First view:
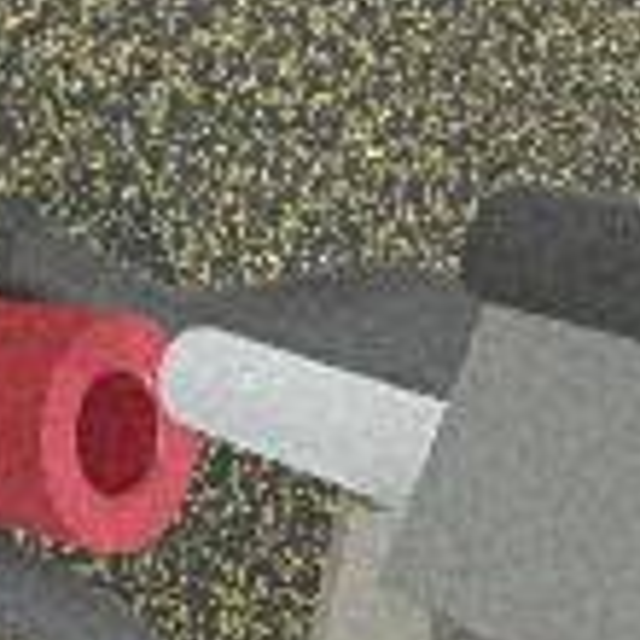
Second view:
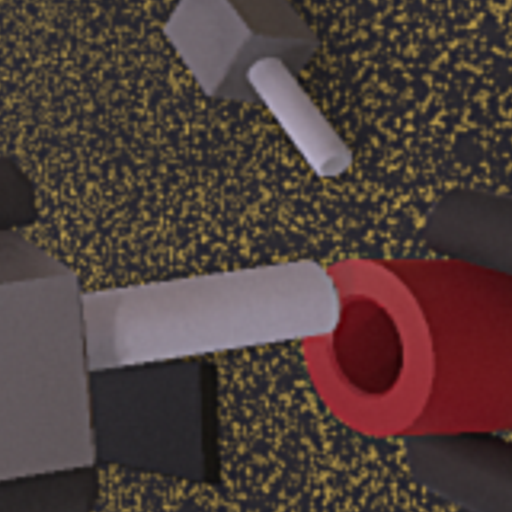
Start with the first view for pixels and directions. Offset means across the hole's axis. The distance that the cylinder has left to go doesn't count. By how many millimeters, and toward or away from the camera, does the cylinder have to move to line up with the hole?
1 mm toward the camera.

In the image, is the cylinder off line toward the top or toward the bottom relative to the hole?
Toward the top

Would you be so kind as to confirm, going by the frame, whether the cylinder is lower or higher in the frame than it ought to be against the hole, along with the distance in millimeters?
Higher, 5 mm

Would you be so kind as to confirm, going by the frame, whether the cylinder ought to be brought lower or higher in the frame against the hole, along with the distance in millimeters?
Lower, 5 mm

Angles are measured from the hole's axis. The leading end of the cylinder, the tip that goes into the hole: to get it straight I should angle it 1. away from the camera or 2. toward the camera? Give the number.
2

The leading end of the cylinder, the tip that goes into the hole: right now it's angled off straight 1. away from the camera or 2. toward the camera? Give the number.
1

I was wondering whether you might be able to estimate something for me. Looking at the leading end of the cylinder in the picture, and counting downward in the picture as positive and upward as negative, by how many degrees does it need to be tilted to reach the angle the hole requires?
+8°
